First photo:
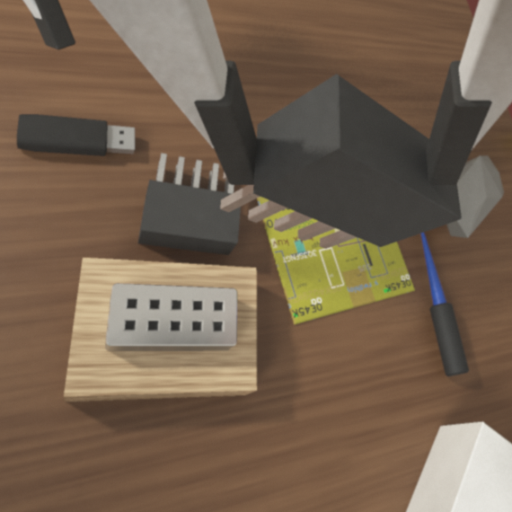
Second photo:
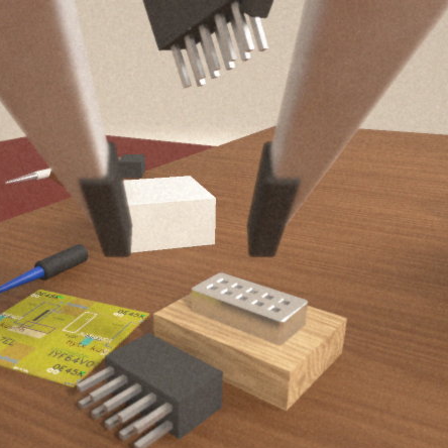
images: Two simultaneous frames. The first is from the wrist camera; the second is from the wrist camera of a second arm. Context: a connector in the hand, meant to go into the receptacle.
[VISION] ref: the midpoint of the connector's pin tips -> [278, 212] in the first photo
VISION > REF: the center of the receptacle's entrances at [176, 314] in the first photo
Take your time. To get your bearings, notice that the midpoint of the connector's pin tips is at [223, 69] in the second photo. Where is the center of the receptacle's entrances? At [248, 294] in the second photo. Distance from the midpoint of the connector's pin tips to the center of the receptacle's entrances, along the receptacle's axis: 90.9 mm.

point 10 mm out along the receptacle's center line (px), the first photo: [180, 308]
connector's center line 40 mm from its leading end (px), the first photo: [405, 152]
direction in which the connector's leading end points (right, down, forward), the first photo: [-0.73, 0.32, 0.60]
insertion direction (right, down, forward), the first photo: [-0.40, 0.40, 0.82]
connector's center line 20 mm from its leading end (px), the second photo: [206, 14]
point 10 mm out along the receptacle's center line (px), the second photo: [249, 273]
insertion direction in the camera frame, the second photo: [0.00, 0.91, 0.41]
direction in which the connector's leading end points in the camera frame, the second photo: [0.31, 0.94, 0.14]
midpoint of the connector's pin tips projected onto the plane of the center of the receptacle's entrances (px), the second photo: [218, 290]
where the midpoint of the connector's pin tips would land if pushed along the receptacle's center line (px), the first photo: [209, 301]
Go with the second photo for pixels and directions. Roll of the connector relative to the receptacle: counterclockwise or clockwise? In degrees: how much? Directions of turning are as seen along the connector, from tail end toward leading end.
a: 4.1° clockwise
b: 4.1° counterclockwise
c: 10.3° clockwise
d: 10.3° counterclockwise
a
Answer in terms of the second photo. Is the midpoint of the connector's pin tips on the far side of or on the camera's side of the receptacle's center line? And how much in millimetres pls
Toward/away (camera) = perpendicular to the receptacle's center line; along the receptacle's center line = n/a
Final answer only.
far side, 2.1 mm
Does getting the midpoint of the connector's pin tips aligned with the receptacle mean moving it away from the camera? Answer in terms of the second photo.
no
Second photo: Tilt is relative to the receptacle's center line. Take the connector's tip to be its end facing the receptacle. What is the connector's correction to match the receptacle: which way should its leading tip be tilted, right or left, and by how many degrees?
Left, 19.4 degrees
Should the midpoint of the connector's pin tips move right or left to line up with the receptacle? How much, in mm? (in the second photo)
right, 13.2 mm
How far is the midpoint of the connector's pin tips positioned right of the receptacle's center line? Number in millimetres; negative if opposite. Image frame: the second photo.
-13.2
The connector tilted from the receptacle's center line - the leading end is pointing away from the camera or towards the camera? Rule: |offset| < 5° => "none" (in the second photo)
towards
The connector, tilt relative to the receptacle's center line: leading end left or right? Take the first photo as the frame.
left
